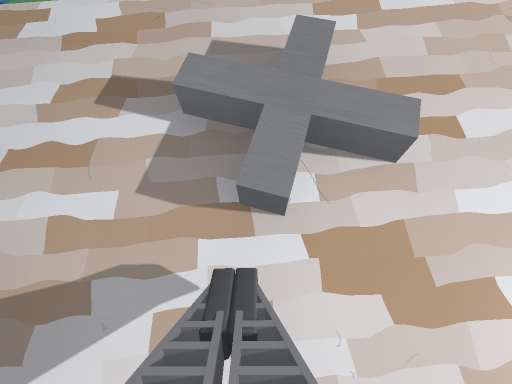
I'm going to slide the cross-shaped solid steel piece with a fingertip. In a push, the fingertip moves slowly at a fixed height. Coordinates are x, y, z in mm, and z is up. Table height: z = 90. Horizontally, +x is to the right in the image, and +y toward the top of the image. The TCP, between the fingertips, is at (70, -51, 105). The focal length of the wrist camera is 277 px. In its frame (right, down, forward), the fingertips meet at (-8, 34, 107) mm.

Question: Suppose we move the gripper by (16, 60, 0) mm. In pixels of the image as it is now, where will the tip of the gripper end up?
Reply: (273, 147)

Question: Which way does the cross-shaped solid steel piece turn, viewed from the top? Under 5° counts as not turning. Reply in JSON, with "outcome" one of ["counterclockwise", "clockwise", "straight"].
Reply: {"outcome": "straight"}

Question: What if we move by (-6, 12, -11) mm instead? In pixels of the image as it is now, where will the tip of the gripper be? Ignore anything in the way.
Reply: (225, 254)

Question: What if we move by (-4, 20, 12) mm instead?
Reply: (225, 223)
